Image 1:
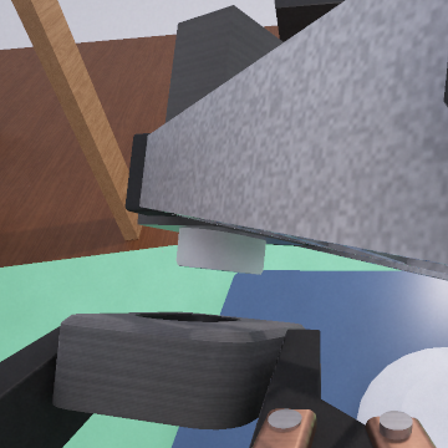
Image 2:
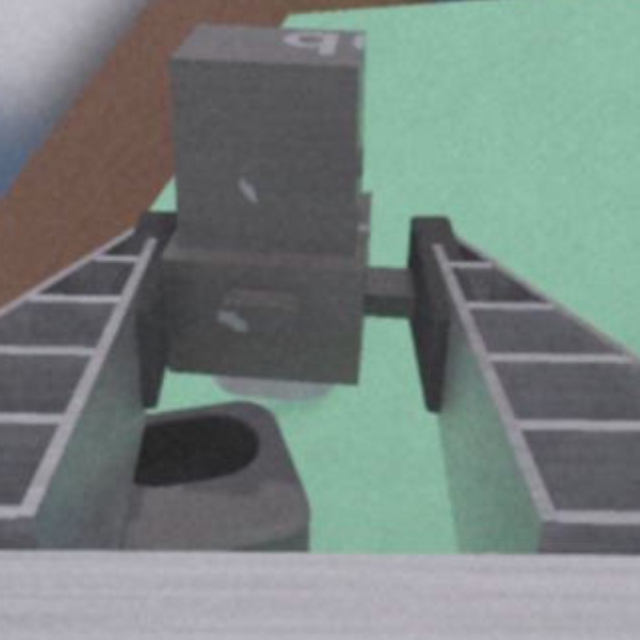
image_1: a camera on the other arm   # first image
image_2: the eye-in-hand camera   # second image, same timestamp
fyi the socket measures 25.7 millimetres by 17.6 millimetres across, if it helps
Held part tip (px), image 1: [221, 270]
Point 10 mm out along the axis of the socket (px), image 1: [195, 273]
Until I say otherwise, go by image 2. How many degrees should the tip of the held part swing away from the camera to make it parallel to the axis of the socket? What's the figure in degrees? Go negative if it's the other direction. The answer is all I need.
-1
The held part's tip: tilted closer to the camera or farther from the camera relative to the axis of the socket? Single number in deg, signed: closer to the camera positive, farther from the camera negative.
-1
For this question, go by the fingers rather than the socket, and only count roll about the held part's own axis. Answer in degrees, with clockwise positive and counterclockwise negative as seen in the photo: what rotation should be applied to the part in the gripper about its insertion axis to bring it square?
-6°
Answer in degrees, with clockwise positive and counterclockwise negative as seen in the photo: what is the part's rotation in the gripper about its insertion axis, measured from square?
+6°
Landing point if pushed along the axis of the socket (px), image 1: [216, 314]
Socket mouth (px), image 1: [191, 317]
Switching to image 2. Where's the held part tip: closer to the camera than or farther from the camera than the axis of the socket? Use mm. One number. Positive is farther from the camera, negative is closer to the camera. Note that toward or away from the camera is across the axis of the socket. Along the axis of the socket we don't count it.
5
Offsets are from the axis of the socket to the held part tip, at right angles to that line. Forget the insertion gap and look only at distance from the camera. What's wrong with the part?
Too far from the camera.
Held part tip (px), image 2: [275, 373]
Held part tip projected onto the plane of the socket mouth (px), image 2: [275, 425]
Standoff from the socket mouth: 12 mm
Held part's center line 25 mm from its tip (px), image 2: [274, 252]
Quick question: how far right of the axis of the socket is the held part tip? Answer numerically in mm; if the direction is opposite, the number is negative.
16
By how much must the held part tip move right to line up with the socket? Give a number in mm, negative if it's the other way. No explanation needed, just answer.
-16
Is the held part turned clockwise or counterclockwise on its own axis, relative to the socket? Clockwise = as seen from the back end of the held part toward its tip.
Clockwise
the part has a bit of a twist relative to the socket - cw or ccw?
cw
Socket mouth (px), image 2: [187, 448]
